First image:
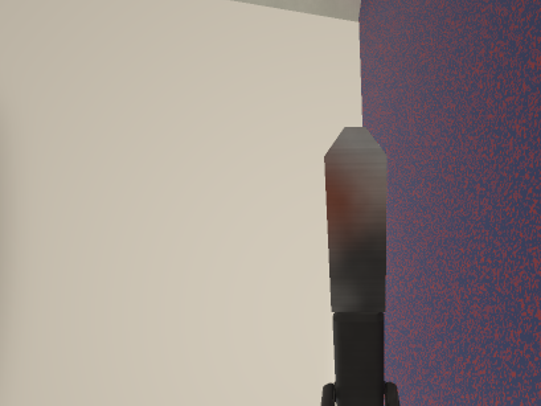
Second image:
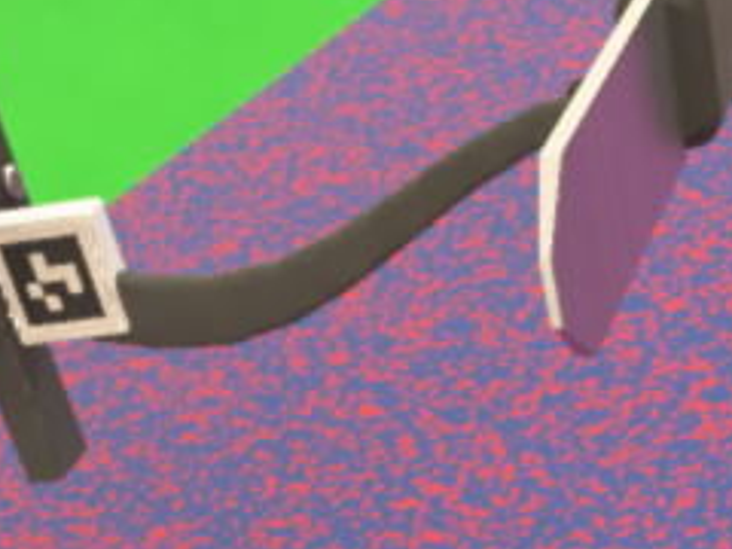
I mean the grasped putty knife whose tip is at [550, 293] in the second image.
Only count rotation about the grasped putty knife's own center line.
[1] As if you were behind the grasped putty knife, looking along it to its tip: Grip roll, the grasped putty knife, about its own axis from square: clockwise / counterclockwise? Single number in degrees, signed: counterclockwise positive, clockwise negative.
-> 3
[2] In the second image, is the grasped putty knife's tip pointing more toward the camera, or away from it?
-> toward
